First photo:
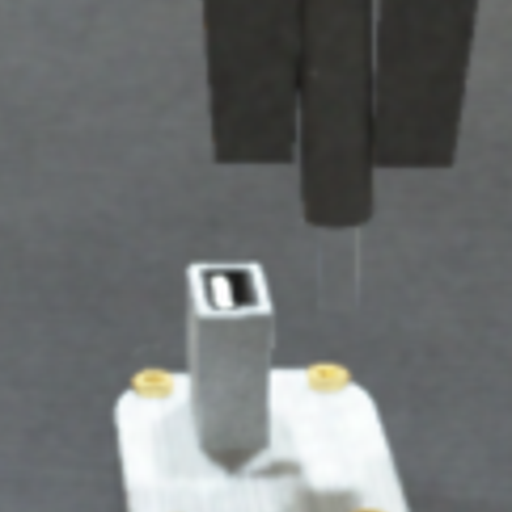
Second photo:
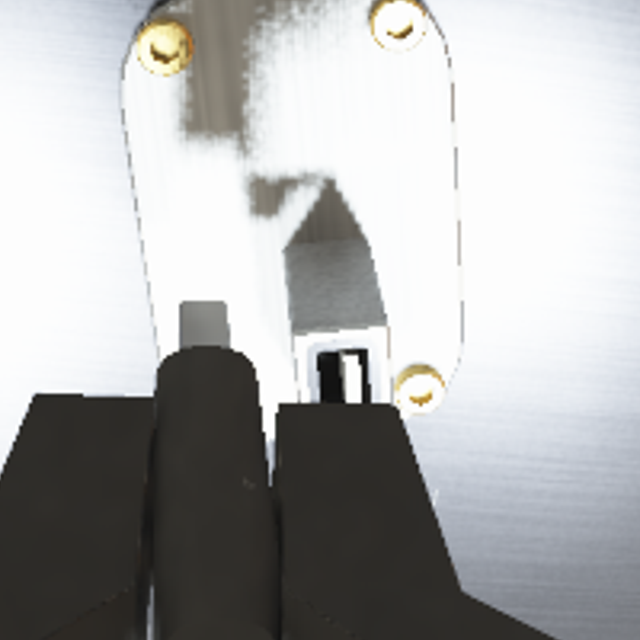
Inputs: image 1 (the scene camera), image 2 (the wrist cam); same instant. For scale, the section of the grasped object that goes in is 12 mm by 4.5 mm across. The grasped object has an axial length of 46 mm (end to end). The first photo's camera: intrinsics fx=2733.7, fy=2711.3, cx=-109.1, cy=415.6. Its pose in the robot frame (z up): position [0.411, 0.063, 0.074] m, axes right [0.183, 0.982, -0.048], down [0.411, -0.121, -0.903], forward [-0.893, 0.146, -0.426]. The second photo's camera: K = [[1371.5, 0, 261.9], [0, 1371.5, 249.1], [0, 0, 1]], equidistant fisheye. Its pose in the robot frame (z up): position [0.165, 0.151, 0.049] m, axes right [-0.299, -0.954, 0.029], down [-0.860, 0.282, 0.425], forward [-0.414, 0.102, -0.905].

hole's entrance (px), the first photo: [229, 287]
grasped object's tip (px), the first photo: [339, 293]
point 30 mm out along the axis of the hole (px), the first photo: [230, 69]
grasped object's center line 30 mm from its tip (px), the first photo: [336, 69]
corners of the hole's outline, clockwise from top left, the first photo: [206, 270], [243, 269], [253, 305], [214, 307]
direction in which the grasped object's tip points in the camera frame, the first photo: [0.08, 0.90, 0.43]
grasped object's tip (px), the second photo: [201, 356]
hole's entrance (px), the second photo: [346, 404]
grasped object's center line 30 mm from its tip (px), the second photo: [211, 552]
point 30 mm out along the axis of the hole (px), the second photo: [376, 600]
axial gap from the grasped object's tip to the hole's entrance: 2 mm
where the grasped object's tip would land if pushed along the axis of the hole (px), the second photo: [202, 345]
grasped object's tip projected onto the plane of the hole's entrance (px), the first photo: [338, 308]

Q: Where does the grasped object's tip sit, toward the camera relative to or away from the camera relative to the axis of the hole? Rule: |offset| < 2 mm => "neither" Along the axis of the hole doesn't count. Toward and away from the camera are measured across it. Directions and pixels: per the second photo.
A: toward

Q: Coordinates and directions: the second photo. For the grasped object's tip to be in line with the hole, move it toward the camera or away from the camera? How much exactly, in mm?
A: away, 8 mm

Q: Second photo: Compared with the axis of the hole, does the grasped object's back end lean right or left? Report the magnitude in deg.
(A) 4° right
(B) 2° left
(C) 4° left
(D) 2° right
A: D

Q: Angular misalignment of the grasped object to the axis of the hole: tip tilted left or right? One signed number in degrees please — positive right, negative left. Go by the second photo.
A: -2

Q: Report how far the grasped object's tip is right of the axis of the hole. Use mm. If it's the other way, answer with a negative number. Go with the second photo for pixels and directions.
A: -13

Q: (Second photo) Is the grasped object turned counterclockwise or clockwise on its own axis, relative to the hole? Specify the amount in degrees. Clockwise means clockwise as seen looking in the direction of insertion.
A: clockwise, 8°

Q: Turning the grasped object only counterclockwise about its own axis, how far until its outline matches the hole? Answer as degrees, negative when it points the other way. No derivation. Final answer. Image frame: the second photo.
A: 8

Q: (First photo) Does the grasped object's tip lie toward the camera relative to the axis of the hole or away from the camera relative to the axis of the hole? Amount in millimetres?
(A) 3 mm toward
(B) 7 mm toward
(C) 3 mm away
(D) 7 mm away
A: B

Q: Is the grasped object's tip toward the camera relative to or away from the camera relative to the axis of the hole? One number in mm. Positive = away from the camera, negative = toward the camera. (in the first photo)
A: -7
